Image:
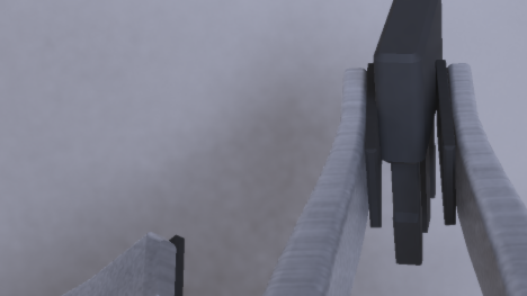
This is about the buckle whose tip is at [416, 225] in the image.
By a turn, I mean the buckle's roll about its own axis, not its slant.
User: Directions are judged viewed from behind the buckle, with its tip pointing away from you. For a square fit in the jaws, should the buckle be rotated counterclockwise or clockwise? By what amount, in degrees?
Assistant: Counterclockwise, 9°
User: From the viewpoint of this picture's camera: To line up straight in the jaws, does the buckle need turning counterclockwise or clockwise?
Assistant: Counterclockwise
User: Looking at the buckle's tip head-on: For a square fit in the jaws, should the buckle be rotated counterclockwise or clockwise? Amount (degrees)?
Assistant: Clockwise, 9°
